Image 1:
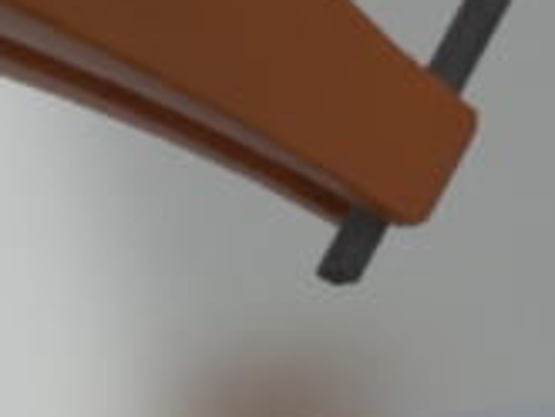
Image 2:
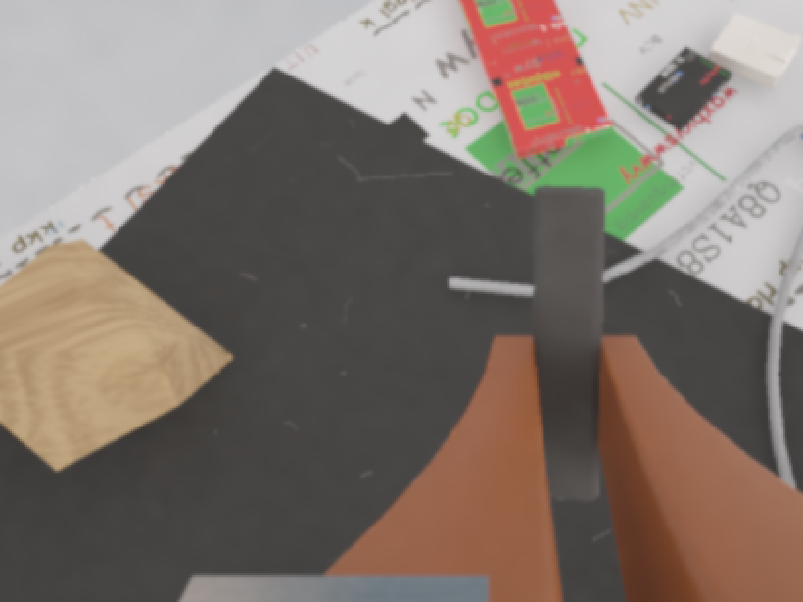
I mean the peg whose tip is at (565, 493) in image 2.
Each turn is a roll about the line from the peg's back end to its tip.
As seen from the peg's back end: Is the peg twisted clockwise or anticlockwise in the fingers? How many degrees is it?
Clockwise, 8 degrees
